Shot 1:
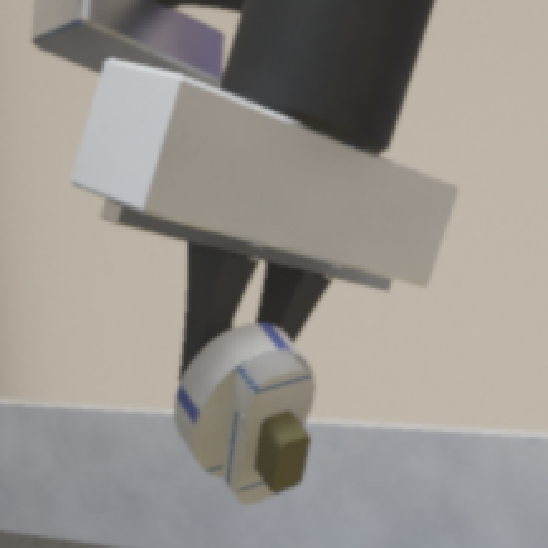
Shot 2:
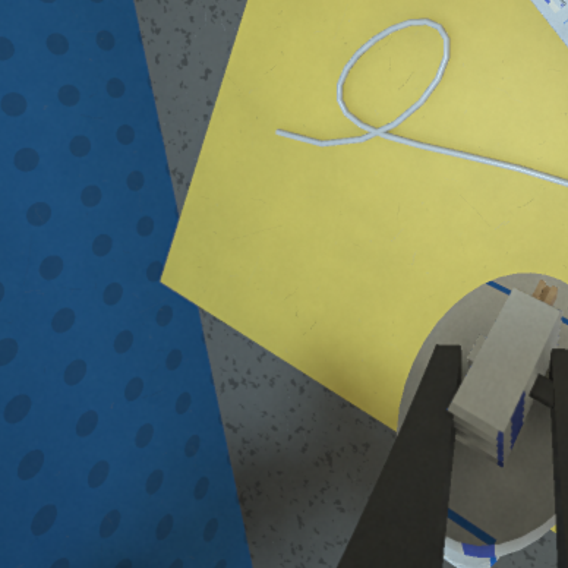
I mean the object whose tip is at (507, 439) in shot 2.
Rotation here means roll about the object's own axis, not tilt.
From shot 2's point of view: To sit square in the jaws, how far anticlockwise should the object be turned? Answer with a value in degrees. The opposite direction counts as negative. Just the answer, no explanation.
26.1

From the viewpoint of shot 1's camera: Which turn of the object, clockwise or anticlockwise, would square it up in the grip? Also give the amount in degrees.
26.1° clockwise

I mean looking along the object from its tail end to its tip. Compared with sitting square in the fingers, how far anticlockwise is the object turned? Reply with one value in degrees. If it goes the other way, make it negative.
-26.1
